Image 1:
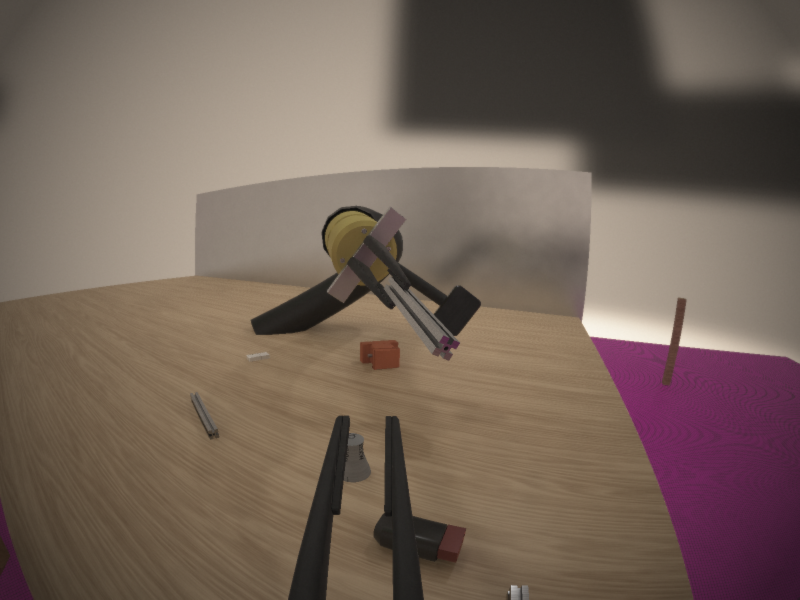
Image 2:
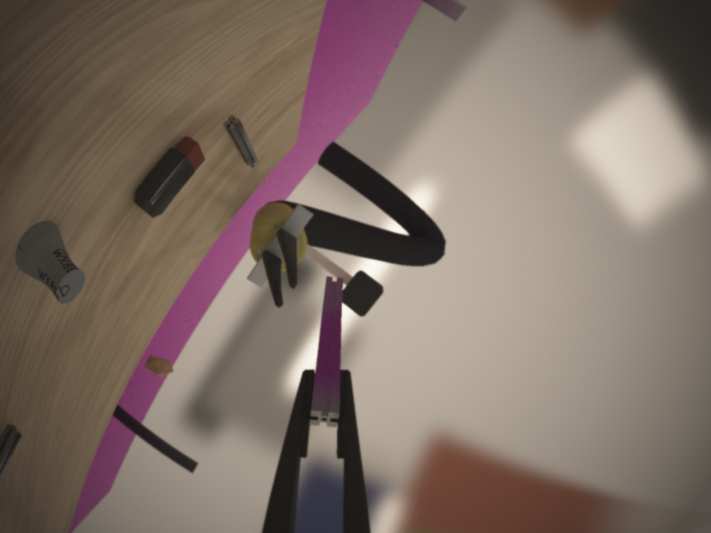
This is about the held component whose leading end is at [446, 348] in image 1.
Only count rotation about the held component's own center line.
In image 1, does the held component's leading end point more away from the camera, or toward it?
Toward
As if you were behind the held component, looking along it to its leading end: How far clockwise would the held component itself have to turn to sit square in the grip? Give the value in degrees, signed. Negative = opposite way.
-9
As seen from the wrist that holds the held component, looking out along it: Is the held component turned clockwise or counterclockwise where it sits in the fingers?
Clockwise
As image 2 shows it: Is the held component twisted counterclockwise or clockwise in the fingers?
Clockwise
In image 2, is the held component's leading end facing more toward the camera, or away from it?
Away
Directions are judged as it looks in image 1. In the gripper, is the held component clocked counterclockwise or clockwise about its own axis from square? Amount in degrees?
Counterclockwise, 9 deg
